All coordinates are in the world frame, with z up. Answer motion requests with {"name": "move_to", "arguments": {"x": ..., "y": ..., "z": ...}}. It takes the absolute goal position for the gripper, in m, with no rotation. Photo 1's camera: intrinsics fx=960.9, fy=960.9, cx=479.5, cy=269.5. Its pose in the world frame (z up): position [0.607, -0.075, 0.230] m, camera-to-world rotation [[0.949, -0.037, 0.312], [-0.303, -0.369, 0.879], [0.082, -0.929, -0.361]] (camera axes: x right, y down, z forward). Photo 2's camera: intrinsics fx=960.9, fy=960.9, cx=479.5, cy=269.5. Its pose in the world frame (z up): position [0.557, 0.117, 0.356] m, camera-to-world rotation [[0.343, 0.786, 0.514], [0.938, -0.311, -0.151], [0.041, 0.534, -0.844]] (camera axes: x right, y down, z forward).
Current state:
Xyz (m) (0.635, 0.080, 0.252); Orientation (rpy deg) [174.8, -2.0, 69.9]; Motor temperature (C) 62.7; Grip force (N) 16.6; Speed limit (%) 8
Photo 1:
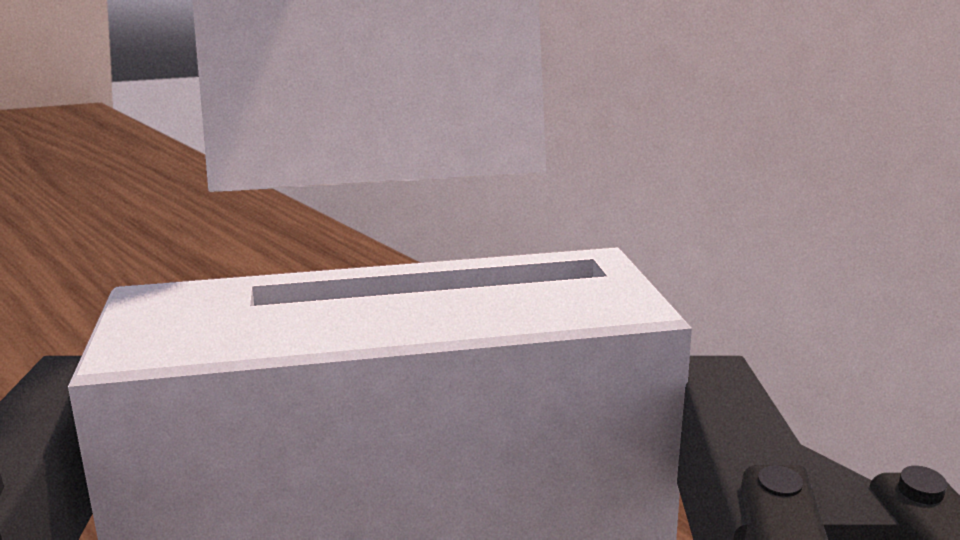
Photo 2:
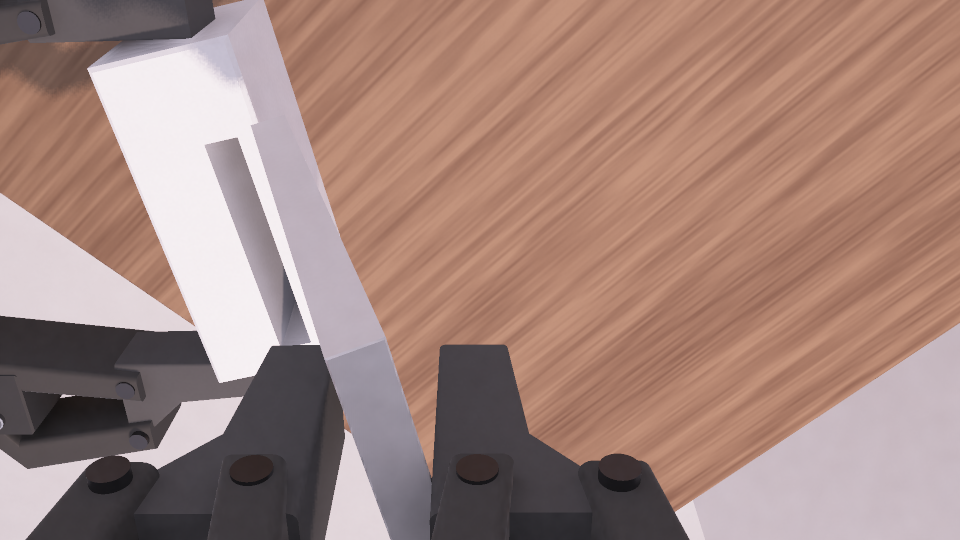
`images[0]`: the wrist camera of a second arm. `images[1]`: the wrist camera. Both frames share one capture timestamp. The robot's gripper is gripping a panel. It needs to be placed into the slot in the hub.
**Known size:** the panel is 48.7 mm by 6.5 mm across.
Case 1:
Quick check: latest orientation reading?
[174.8, -2.0, 69.9]
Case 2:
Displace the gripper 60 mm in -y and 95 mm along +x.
{"name": "move_to", "arguments": {"x": 0.730, "y": 0.020, "z": 0.252}}
